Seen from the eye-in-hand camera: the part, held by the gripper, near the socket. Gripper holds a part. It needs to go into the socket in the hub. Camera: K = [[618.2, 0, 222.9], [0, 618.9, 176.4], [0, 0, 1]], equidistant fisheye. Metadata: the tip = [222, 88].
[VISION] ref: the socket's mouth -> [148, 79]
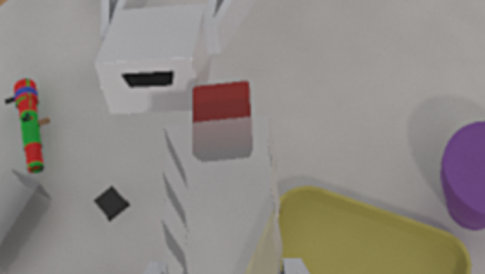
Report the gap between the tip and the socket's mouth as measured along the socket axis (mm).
5.5 mm
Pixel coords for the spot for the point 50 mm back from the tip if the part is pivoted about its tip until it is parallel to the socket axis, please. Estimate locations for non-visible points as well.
[199, 229]
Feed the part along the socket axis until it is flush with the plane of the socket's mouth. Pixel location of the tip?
[224, 76]
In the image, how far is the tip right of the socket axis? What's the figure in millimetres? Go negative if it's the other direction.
20.9
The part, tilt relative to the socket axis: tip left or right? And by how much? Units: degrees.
Left, 10°
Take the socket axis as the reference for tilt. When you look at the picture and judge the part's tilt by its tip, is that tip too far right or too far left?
The tip is too far left.
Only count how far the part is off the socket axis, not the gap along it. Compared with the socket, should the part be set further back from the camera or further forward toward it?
Further back
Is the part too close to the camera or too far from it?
Too close
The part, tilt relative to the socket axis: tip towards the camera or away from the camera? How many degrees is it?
Towards, 15°
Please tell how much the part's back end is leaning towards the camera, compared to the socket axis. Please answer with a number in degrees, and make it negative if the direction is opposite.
-15
